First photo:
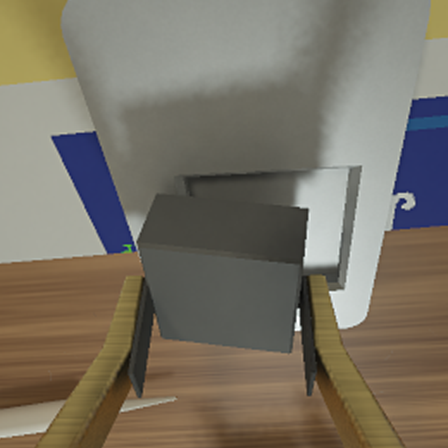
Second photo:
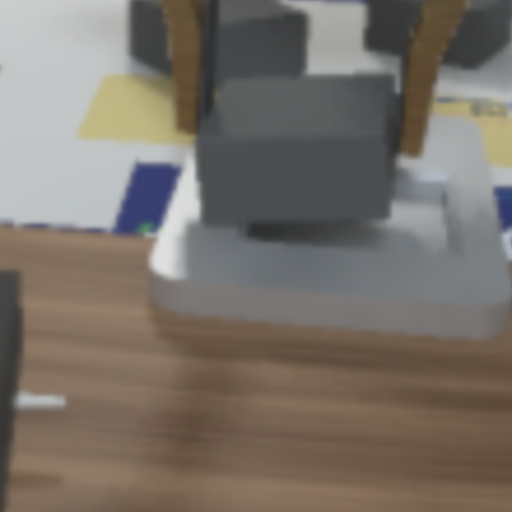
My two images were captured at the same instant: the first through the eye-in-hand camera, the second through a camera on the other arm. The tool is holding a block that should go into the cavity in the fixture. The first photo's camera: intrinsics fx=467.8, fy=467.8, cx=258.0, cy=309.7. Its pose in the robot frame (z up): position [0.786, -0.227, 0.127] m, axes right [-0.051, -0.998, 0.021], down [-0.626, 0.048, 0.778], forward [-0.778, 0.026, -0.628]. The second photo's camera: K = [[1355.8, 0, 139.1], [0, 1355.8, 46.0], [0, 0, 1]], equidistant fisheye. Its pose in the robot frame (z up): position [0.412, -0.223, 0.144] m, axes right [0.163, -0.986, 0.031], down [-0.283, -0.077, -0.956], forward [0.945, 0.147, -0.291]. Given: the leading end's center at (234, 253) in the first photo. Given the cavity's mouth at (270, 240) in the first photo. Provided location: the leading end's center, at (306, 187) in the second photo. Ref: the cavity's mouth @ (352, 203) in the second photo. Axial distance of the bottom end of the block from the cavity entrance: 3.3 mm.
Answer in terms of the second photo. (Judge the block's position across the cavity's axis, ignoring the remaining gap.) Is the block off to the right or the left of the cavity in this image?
The left
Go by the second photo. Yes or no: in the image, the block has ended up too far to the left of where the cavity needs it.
Yes
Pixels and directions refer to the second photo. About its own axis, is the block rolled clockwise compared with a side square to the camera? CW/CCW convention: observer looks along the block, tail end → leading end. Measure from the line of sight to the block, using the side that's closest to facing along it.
yes
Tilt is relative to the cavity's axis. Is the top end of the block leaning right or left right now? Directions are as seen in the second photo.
Left
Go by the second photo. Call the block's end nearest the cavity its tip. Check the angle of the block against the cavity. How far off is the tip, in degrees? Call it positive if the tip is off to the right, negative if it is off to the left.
+9°
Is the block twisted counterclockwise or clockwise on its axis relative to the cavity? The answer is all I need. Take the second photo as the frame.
clockwise
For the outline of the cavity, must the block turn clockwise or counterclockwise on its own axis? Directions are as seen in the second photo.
counterclockwise
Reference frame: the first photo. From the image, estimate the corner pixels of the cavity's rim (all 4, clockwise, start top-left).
(182, 181), (353, 172), (339, 286), (206, 293)
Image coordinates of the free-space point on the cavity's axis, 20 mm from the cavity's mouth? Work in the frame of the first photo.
(273, 291)
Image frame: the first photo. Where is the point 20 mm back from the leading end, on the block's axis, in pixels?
(222, 306)
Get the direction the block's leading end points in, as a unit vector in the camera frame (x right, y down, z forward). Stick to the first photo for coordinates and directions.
[0.13, -0.78, 0.61]
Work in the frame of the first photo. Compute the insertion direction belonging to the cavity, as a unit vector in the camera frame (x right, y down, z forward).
[-0.02, -0.78, 0.63]
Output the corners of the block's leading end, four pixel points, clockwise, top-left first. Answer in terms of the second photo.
(236, 159), (395, 153), (385, 220), (206, 225)
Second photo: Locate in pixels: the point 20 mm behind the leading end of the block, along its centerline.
(298, 103)
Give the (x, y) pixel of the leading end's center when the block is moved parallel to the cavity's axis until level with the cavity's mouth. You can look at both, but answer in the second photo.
(304, 201)
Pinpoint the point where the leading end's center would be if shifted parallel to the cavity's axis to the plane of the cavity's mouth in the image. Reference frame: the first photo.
(234, 245)
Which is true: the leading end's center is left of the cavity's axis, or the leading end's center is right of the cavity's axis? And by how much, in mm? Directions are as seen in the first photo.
left, 10.5 mm
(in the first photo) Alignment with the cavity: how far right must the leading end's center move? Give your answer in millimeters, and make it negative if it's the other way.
10.5
